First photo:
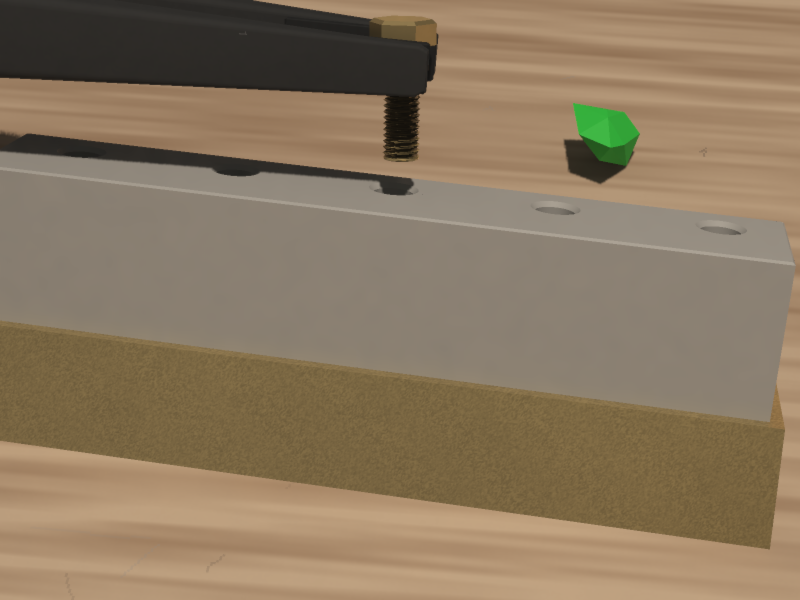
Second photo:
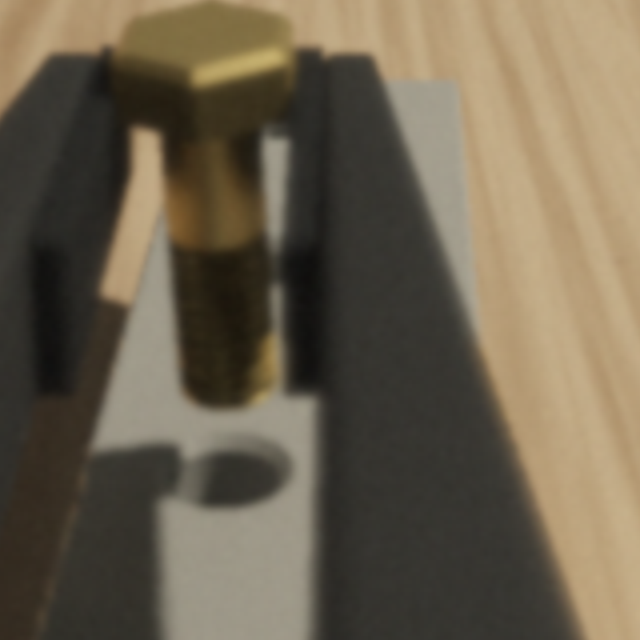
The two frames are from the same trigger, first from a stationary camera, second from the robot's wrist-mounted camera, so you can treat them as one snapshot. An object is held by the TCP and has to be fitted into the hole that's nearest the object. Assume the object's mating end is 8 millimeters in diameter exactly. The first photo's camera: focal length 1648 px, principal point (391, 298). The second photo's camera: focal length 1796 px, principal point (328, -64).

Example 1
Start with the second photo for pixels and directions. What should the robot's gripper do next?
Swing the object's rear end 3 degrees right and 4 degrees farther from the camera, pivoting on its tip. Move the object 1 mm closer to the camera. Then slide it straight in.
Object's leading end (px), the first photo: (401, 158)
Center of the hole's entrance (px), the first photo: (393, 188)
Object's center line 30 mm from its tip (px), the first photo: (403, 18)
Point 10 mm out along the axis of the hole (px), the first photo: (397, 143)
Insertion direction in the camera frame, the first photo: [-0.08, 0.95, 0.32]
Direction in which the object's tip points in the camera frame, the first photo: [-0.01, 0.96, 0.27]
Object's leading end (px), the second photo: (229, 384)
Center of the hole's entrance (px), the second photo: (225, 469)
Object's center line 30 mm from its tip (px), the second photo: (203, 33)
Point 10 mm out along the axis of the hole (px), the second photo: (223, 356)
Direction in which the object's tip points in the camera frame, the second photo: [0.04, 0.93, 0.36]
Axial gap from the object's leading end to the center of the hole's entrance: 7 mm
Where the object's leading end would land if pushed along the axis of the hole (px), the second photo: (230, 461)
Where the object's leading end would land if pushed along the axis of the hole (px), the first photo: (398, 189)
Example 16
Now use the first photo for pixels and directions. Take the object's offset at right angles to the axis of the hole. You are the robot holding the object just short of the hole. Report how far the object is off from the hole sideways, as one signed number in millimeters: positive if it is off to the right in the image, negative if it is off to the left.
+1 mm
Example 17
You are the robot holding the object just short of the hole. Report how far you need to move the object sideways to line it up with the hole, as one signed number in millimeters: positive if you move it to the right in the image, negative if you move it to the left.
-1 mm
